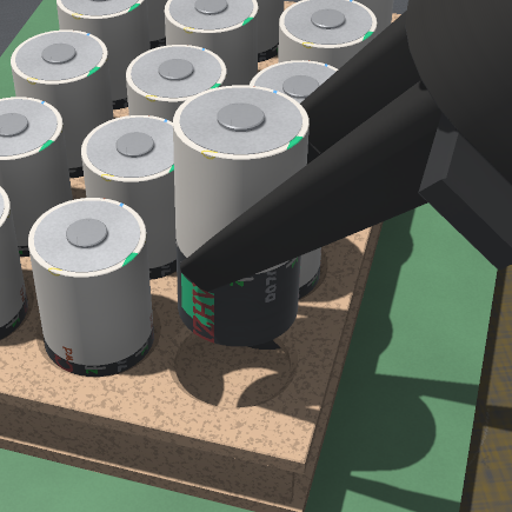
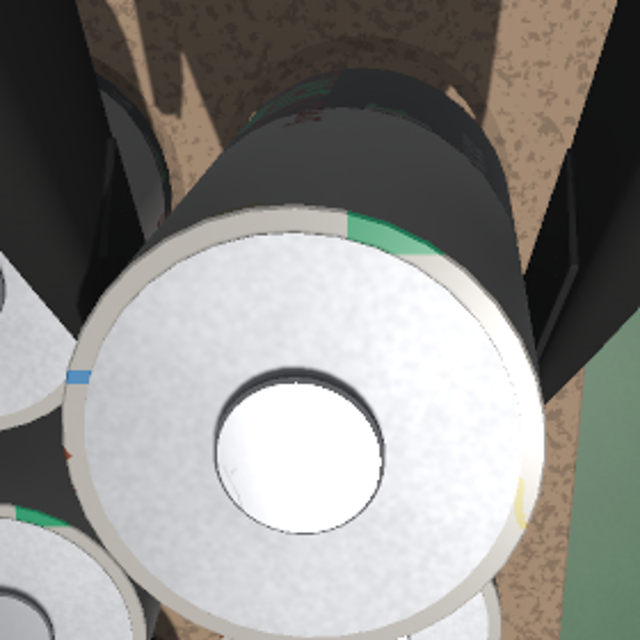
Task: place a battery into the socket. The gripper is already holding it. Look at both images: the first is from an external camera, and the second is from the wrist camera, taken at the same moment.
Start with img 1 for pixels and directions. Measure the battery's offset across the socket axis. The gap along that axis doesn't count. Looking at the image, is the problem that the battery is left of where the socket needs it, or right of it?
It's right of it.

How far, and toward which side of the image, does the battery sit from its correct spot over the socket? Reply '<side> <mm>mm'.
right 2mm

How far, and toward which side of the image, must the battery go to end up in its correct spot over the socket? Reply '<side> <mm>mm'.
left 2mm

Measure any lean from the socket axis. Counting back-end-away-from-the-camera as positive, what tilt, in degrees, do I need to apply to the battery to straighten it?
-3 degrees

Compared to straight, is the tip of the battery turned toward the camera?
Yes

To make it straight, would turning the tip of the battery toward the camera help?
No
